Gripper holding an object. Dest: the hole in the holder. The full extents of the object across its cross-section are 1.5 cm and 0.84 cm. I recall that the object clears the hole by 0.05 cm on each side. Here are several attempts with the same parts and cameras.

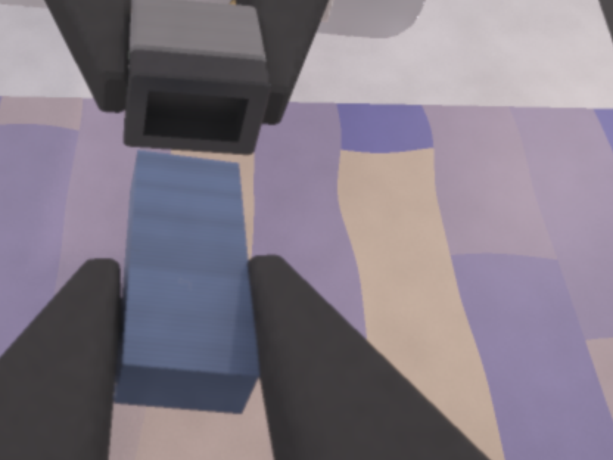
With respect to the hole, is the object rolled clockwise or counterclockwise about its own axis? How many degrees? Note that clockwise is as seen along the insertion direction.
clockwise, 3 deg
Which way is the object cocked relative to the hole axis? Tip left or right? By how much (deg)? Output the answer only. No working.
right, 1 deg
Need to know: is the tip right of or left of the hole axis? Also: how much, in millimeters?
left, 2.2 mm
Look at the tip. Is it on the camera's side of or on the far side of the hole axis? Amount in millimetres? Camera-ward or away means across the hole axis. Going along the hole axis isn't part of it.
far side, 1.0 mm
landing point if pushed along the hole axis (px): [181, 122]
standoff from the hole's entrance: 12.2 mm

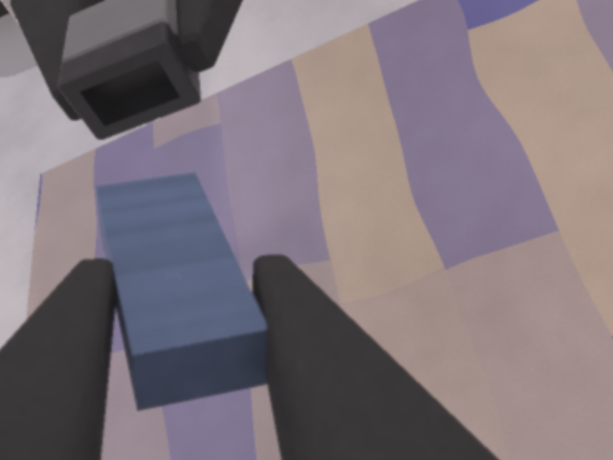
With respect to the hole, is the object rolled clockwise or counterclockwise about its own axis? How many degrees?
clockwise, 25 deg
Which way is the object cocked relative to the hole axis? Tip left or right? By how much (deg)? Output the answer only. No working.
left, 10 deg
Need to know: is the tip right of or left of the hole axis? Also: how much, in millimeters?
right, 3.4 mm
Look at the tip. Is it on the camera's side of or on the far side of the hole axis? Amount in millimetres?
camera's side, 1.6 mm
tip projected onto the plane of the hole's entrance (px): [149, 88]
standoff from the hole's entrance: 27.9 mm

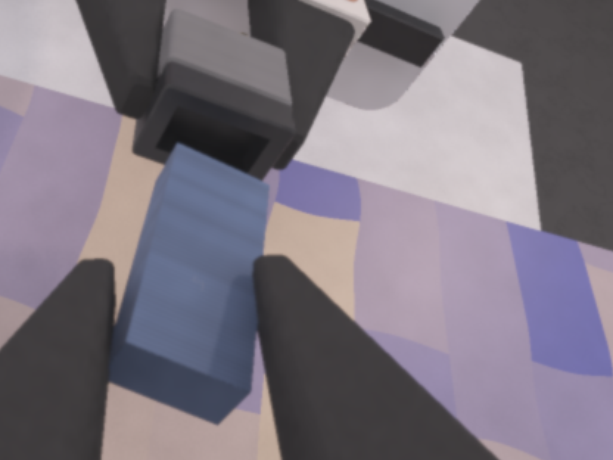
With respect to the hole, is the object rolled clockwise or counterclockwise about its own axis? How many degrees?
clockwise, 1 deg
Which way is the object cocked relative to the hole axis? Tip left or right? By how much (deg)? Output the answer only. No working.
right, 7 deg
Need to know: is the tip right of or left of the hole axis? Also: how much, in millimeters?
0.0 mm
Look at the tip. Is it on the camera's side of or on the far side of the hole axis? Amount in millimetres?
far side, 0.1 mm
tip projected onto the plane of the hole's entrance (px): [212, 144]
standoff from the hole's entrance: 8.7 mm

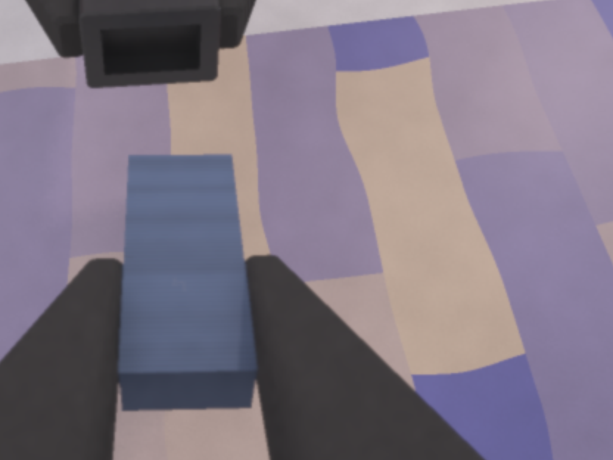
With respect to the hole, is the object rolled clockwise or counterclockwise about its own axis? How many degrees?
clockwise, 1 deg
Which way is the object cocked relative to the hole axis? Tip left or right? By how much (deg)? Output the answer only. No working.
right, 4 deg
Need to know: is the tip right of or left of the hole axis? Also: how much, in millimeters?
right, 2.1 mm
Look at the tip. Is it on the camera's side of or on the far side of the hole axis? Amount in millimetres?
far side, 7.1 mm
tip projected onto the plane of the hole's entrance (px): [168, 81]
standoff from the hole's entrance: 21.1 mm

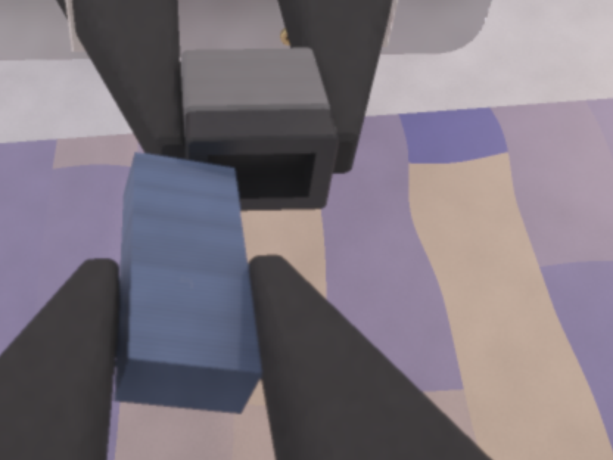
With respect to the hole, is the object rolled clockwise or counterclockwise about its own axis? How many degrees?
clockwise, 14 deg
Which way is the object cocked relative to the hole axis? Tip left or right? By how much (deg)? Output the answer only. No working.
left, 1 deg
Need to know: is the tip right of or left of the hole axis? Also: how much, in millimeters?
left, 12.2 mm
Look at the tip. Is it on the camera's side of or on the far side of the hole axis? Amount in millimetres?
camera's side, 1.5 mm
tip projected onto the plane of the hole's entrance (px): [178, 177]
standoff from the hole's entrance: 0.7 mm

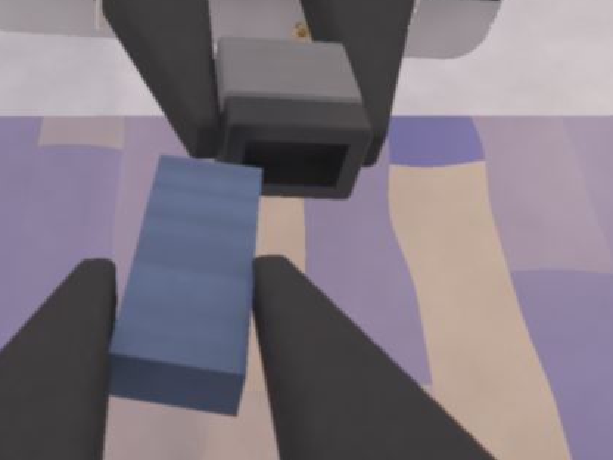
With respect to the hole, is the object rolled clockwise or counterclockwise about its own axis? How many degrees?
counterclockwise, 1 deg
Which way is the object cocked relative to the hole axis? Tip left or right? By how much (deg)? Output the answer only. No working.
right, 9 deg
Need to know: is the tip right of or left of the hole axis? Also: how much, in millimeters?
left, 13.0 mm
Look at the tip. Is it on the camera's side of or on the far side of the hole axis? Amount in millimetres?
camera's side, 3.2 mm
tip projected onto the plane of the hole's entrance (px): [206, 161]
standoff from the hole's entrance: 4.5 mm

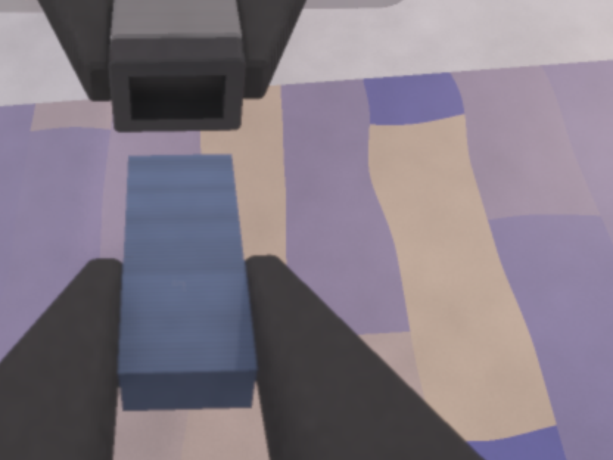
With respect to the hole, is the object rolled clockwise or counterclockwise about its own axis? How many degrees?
0 deg
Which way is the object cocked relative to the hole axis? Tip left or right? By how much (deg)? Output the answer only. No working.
0 deg
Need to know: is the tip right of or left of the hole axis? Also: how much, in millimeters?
0.0 mm
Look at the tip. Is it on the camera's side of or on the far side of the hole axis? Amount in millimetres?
0.0 mm
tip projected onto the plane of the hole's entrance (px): [177, 98]
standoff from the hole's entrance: 18.2 mm
